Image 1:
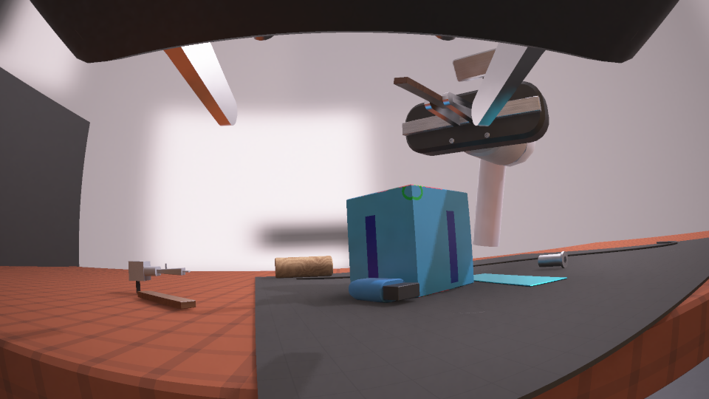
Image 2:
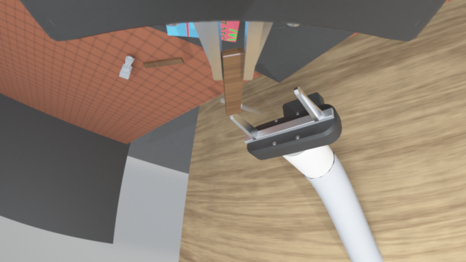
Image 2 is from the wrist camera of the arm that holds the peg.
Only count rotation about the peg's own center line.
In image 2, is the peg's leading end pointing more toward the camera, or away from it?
away
